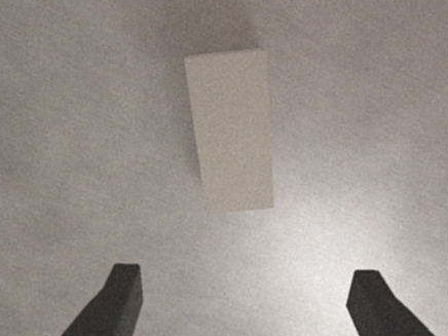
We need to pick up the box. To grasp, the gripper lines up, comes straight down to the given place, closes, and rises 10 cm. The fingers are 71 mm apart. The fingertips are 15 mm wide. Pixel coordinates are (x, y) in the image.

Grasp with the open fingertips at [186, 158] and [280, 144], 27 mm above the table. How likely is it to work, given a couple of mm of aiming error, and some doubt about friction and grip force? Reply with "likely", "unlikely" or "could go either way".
likely
